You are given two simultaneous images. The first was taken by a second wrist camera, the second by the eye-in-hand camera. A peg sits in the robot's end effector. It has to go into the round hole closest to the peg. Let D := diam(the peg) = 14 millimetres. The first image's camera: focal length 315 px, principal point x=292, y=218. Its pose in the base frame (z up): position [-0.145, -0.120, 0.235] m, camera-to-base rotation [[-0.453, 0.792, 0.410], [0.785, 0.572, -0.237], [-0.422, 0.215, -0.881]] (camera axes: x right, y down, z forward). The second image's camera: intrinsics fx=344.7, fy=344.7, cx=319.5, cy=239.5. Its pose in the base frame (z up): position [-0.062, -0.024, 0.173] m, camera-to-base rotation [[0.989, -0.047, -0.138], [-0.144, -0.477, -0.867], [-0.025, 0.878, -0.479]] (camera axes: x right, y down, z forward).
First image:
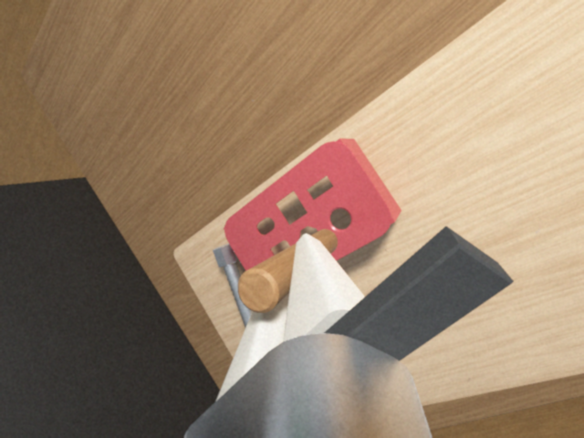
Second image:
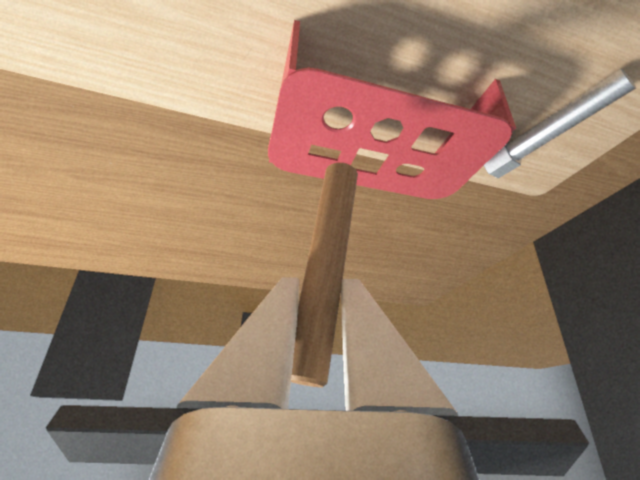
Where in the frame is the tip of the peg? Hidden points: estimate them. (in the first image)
x=325, y=241
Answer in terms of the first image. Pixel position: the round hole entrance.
x=339, y=219
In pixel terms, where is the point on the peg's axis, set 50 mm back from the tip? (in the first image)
x=296, y=263
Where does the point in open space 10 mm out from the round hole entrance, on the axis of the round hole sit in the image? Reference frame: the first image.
x=335, y=223
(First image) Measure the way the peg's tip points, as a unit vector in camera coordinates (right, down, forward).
[0.34, -0.11, 0.93]
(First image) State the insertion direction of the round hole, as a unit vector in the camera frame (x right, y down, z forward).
[0.42, -0.22, 0.88]
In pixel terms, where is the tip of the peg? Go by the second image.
x=342, y=171
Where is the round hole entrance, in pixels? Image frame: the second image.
x=338, y=119
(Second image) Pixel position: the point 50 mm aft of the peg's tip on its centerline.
x=323, y=277
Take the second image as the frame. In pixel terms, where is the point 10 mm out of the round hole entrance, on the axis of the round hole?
x=338, y=134
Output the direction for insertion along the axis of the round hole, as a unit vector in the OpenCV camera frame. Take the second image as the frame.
[0.02, -0.88, 0.48]
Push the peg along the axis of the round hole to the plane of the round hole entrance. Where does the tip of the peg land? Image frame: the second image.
x=341, y=112
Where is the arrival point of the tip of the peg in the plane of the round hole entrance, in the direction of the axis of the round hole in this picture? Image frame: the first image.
x=344, y=225
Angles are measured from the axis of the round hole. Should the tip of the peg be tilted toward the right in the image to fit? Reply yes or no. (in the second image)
no
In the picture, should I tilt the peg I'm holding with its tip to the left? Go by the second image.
Yes
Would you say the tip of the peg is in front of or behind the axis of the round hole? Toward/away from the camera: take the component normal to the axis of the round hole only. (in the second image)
In front
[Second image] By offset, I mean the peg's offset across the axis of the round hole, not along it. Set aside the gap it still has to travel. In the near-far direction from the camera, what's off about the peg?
It's too near the camera.
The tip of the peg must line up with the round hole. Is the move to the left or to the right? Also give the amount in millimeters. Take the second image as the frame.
Left, 1.5 mm
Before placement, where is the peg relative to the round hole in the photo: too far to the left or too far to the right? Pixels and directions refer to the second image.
It's too far to the right.
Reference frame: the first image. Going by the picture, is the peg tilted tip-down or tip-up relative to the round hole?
tip-down
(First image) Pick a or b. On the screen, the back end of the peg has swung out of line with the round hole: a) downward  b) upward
b
